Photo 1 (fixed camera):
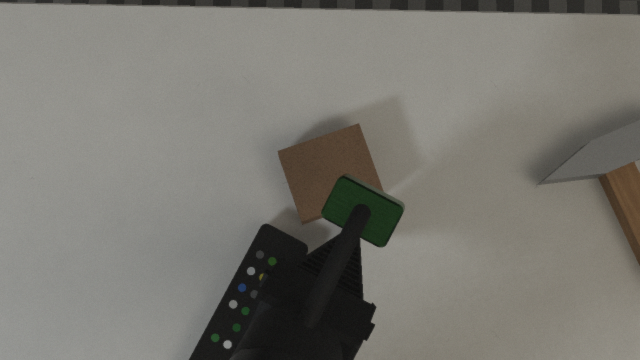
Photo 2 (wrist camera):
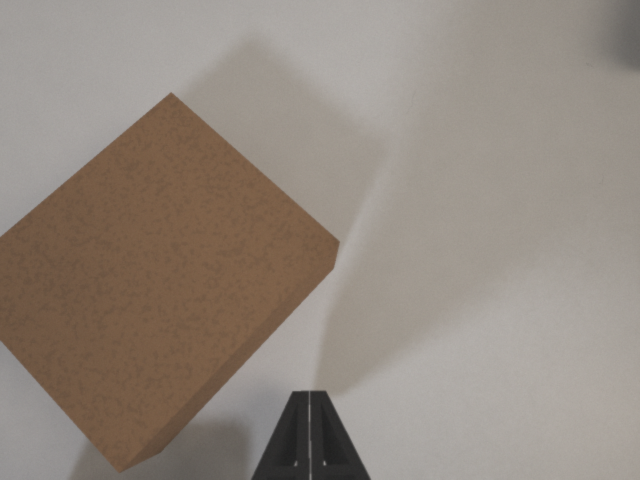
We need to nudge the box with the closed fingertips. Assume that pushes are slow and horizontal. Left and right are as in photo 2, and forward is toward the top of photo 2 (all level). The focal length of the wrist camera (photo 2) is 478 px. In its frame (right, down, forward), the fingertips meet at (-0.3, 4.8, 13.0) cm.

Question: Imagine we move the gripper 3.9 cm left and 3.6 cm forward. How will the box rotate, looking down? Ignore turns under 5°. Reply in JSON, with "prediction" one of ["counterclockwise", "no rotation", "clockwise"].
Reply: {"prediction": "no rotation"}

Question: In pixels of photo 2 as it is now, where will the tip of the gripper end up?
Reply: (177, 284)

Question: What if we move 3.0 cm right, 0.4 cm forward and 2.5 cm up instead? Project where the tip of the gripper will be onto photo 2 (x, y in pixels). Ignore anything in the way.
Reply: (444, 402)

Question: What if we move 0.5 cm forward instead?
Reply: (309, 396)

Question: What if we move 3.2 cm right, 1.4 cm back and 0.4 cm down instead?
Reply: (427, 469)

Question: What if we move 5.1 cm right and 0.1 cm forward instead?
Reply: (495, 410)
